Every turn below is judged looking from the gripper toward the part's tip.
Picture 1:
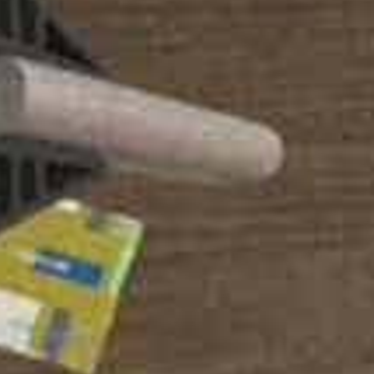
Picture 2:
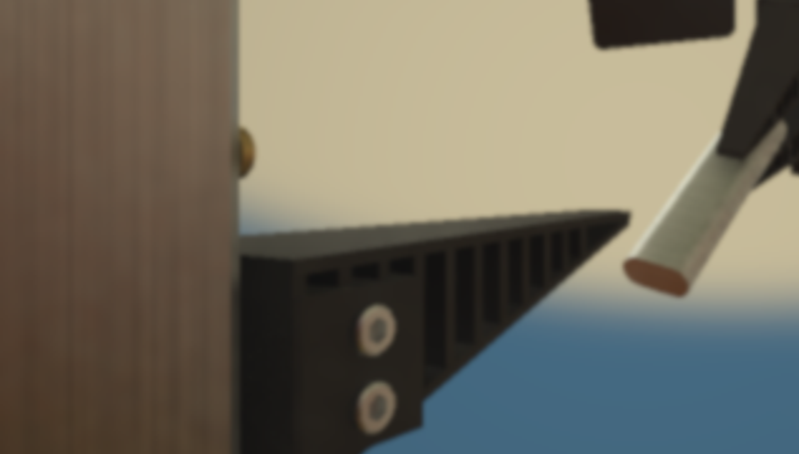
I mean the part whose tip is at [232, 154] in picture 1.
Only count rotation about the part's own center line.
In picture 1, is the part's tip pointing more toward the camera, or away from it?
away
